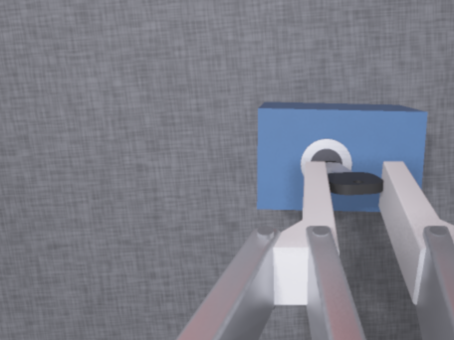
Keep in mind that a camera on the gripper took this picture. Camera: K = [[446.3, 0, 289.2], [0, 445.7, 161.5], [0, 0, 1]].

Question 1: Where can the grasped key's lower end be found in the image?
(328,165)

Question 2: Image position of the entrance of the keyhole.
(326,164)

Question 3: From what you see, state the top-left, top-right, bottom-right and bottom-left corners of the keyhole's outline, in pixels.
(316,160), (336,161), (336,168), (316,167)

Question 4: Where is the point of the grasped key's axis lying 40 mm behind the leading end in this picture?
(357,186)

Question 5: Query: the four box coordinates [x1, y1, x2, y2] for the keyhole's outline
[316, 160, 336, 168]

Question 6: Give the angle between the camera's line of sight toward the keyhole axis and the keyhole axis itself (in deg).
12 degrees

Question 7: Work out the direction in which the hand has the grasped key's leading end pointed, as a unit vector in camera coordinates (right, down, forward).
[-0.19, -0.19, 0.96]

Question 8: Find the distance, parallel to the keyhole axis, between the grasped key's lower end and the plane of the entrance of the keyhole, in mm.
Hard to tell from nearly end-on: about 0 to 18 mm. A look from the side would settle it.

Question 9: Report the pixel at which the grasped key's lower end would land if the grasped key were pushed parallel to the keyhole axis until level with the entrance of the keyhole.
(327,164)

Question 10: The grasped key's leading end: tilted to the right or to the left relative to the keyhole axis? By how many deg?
left, 11 degrees

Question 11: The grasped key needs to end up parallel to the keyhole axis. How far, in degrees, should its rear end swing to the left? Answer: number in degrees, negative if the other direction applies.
11

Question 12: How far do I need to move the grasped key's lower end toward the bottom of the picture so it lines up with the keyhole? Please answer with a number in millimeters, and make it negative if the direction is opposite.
0.0
